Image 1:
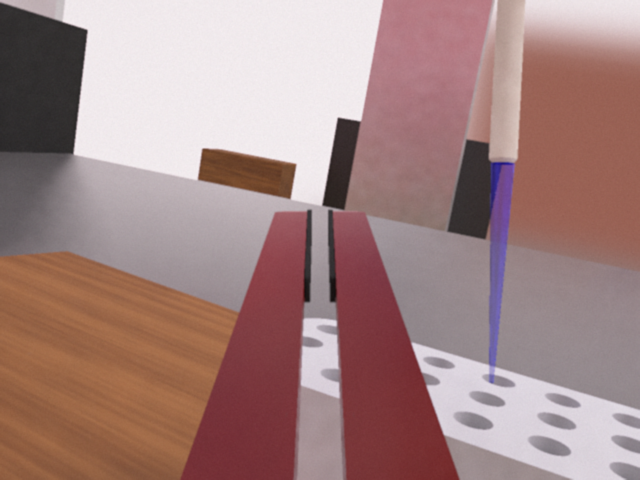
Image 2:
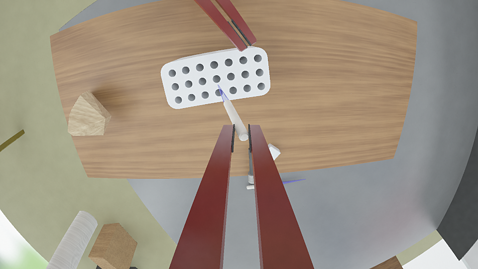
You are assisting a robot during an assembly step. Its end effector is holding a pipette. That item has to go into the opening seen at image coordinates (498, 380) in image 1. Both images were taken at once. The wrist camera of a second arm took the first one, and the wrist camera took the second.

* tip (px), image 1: (491, 382)
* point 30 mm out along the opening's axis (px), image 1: (525, 265)
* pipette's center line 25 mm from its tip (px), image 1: (496, 278)
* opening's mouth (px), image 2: (219, 92)
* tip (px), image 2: (218, 84)
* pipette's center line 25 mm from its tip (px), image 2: (221, 92)
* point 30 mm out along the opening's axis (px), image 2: (217, 100)
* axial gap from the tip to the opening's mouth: 1.8 mm
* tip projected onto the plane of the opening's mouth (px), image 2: (218, 84)
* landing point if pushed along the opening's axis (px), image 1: (489, 390)
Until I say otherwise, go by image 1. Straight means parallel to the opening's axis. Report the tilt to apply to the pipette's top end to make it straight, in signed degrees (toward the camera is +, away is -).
+8.0°
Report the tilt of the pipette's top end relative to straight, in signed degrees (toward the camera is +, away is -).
-8.0°
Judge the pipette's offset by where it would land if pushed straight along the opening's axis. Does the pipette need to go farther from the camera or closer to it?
Farther from the camera, by 9.0 mm.
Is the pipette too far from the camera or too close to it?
Too close to the camera, by 9.0 mm.
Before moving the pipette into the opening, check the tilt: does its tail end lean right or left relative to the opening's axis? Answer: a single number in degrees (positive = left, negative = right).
9.5
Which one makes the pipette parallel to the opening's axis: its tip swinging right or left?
left
